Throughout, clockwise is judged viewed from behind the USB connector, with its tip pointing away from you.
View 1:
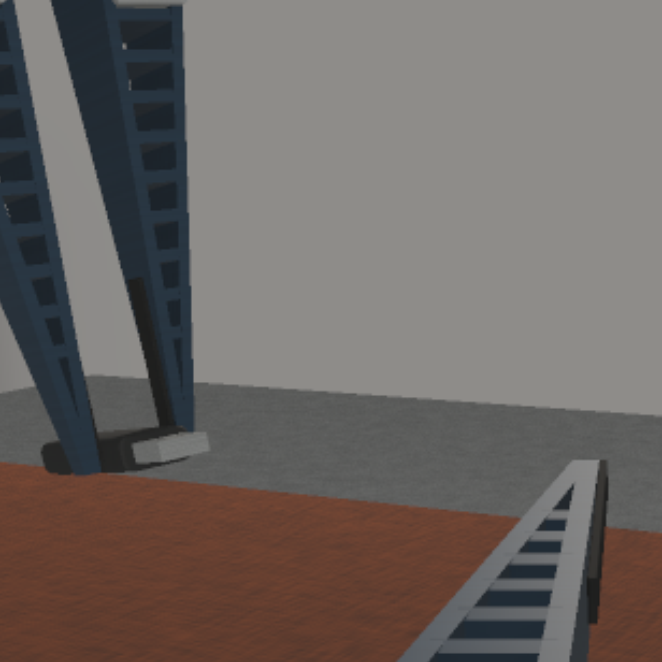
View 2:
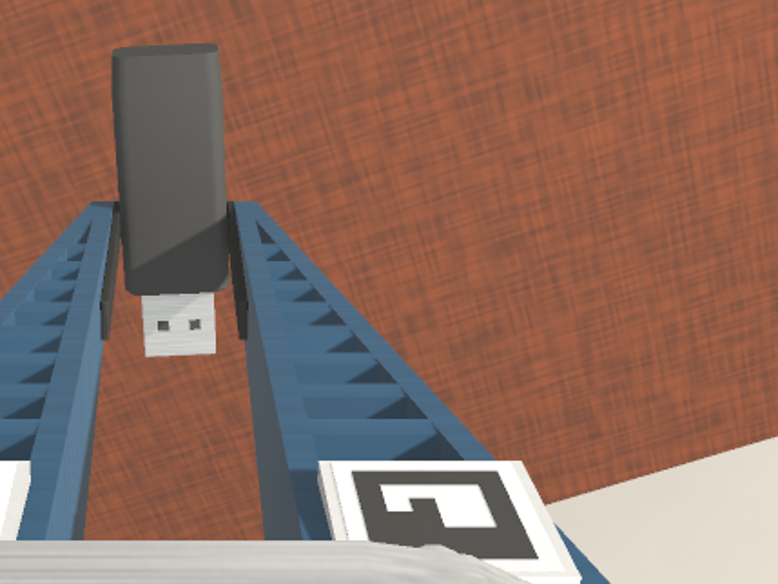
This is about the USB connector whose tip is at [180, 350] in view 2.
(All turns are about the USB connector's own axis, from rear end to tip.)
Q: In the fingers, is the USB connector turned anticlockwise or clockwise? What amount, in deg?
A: 0°
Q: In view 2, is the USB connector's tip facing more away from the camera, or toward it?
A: away
